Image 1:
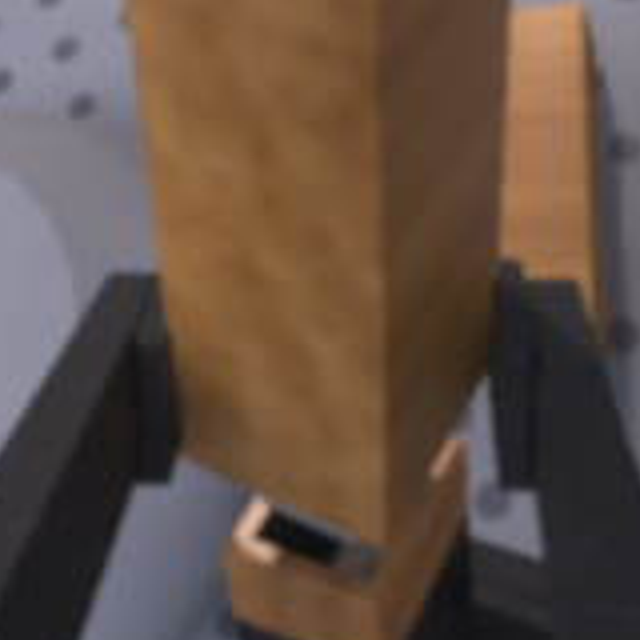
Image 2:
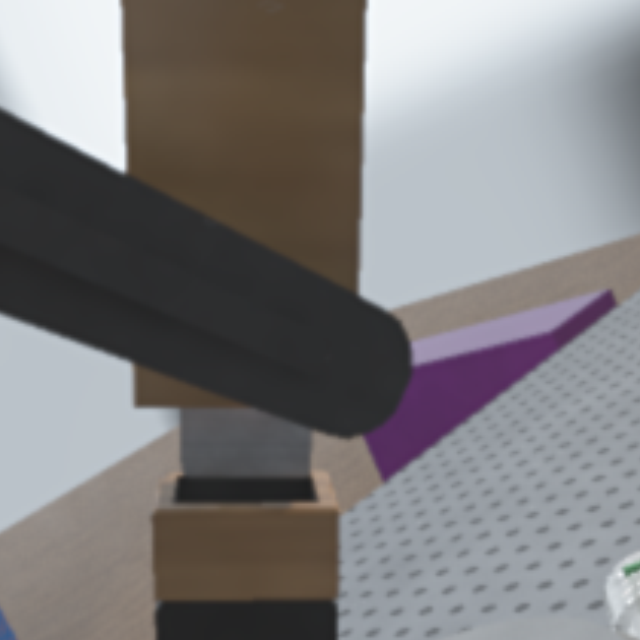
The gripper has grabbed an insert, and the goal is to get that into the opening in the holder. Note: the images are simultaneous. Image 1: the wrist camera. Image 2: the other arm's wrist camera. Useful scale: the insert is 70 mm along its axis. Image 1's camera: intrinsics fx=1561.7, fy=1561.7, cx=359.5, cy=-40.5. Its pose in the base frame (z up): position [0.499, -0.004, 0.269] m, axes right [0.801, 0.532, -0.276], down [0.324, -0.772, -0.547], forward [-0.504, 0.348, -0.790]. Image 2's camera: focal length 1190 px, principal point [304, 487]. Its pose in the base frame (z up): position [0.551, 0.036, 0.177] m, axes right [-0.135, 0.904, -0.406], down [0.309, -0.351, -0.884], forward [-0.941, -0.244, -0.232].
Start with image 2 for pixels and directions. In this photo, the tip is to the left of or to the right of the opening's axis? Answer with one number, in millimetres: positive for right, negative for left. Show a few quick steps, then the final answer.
Tip at [247, 463], opening at [245, 488]
Gap along the axis ≈ 2.4 mm
Pushed straight in, it lands at [247, 488]
Its miss has a component of 2.1 px right
Scale that way ≈ 11.21 px/mm
Offset = 2.1 / 11.21 = 0.2 mm
=> +0.2
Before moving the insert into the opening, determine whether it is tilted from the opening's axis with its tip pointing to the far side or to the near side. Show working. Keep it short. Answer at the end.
If it were straight, the insert would be seen about 76° from end-on
It's seen about 72° from end-on
Its back end leans 76 - 72 = 4° to the near side, so its tip points to the far side
=> far side
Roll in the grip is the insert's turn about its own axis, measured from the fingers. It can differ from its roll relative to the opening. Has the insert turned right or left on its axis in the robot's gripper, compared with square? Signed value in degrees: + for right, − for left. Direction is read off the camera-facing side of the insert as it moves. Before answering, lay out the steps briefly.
Across its tip, its midline runs from [187, 462] to [306, 463]
Square in the fingers, that would run from [191, 470] to [300, 455]
So it's rolled about 26° left
=> -26
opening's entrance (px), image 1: [346, 492]
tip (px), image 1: [345, 469]
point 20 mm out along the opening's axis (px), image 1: [324, 303]
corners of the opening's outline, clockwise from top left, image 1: [327, 411], [438, 448], [367, 583], [250, 538]
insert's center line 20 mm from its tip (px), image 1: [338, 280]
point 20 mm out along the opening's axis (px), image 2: [243, 261]
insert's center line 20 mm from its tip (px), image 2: [246, 234]
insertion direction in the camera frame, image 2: [-0.01, 0.96, 0.27]
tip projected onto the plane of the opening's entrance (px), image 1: [347, 490]
